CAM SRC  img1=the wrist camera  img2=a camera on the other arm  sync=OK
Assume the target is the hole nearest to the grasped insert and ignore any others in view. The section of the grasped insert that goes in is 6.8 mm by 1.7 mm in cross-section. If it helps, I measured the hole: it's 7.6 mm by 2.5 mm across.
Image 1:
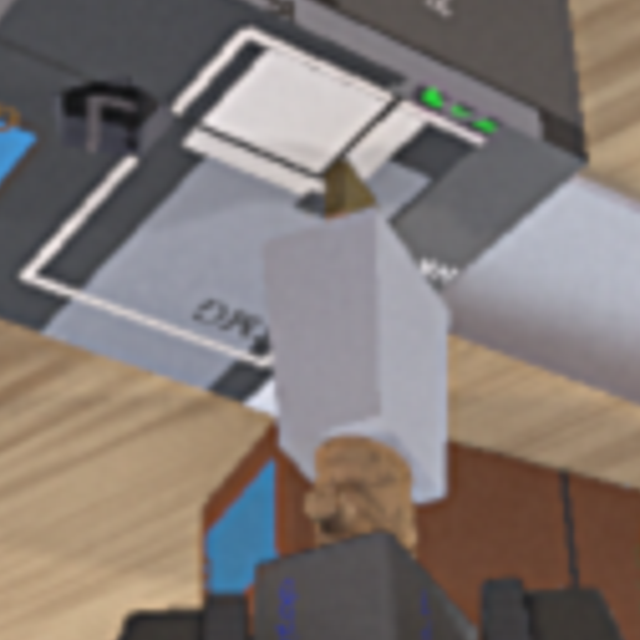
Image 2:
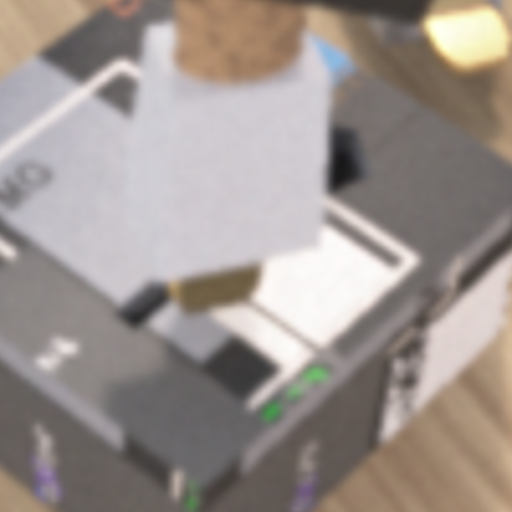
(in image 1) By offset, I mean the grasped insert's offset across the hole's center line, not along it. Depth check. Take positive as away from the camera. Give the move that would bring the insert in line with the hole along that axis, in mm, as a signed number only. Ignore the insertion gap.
+4.4
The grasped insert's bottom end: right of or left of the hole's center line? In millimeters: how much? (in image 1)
right, 0.7 mm
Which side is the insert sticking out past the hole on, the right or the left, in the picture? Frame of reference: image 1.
right
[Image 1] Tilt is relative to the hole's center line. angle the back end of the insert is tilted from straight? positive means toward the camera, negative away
+2°
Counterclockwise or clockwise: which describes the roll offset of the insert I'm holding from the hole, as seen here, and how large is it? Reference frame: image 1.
Clockwise, 30°.
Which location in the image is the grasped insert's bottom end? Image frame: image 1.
(354, 180)
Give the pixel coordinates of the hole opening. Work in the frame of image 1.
(346, 217)
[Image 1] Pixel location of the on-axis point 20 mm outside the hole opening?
(355, 439)
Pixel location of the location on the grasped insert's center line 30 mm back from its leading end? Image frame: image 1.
(365, 526)
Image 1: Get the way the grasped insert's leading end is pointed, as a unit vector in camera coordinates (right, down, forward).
[-0.08, -0.82, 0.56]
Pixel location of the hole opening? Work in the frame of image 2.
(157, 292)
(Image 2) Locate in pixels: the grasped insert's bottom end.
(213, 303)
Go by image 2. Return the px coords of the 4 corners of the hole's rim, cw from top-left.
(112, 312), (178, 257), (202, 274), (136, 329)
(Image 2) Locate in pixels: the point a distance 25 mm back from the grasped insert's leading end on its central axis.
(237, 58)
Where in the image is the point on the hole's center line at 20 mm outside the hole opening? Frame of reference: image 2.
(159, 103)
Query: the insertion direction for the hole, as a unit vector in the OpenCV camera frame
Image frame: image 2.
[-0.05, 0.53, 0.85]
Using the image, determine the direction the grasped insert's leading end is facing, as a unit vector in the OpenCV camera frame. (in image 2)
[-0.08, 0.53, 0.84]
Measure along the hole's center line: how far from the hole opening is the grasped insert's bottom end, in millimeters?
0.2 mm
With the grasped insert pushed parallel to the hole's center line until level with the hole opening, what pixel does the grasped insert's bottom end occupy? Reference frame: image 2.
(213, 305)
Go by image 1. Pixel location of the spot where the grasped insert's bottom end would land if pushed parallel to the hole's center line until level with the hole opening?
(354, 178)
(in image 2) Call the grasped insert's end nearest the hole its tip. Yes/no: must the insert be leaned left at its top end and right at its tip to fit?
yes
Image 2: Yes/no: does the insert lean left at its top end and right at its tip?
no
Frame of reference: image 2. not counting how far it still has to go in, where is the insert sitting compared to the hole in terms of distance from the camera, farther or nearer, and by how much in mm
nearer, 1.1 mm
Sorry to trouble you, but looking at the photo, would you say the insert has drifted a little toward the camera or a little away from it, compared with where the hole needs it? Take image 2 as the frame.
toward
